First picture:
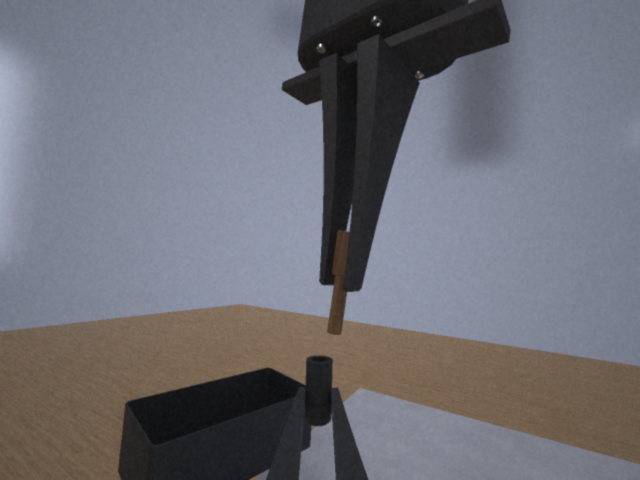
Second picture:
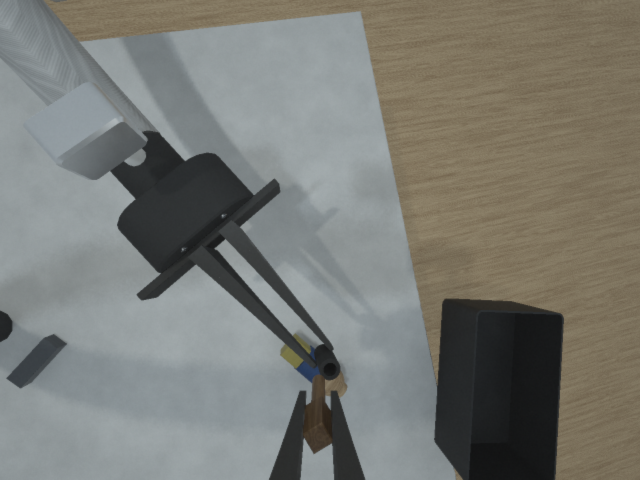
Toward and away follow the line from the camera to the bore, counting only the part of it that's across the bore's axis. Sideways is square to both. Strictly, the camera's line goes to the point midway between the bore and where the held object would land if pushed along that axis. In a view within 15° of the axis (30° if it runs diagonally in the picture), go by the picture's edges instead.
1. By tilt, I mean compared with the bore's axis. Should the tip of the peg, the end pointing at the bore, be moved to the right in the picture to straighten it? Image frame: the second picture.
No
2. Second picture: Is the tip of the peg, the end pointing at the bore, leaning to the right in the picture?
Yes
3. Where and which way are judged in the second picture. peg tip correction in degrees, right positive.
-8
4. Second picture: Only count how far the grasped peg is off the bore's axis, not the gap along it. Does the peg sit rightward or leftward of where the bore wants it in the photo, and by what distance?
Leftward, 9.5 mm
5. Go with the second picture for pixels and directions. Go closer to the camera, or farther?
Farther.
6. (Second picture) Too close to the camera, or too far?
Too close.
